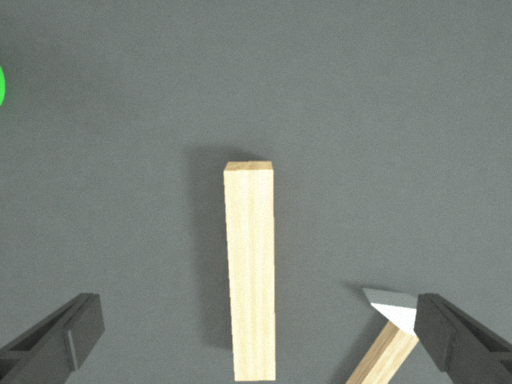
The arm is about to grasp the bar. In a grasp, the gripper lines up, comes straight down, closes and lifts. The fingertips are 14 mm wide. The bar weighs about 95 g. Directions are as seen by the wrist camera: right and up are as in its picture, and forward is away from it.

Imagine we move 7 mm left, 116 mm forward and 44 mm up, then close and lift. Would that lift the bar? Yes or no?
Yes

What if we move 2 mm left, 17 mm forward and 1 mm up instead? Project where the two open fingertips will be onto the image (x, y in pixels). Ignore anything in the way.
[119, 291] and [388, 292]

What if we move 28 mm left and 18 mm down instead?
[19, 366] and [330, 367]

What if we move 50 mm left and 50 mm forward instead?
[48, 273] and [259, 273]

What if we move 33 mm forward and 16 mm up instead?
[139, 245] and [377, 245]

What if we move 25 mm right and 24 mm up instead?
[178, 238] and [491, 238]

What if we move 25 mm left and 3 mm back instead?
[21, 315] and [342, 315]

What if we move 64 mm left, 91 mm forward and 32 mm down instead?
[69, 309] and [237, 309]
